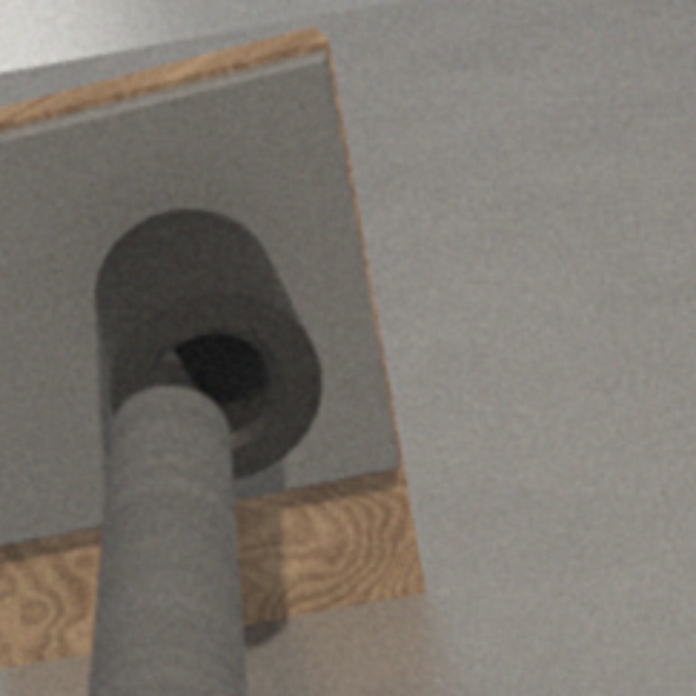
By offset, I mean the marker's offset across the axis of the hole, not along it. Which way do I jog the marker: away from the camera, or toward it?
away
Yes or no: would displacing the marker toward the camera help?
No
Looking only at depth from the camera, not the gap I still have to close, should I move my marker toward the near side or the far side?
Toward the far side.
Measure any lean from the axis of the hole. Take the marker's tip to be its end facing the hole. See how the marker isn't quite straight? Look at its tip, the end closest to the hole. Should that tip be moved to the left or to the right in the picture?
Left
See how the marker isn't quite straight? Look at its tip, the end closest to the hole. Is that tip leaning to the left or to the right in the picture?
Right
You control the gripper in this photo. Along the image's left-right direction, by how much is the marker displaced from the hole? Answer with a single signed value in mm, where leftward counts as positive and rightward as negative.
+5.1 mm
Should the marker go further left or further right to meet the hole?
right
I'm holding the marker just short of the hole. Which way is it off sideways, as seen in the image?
Left.
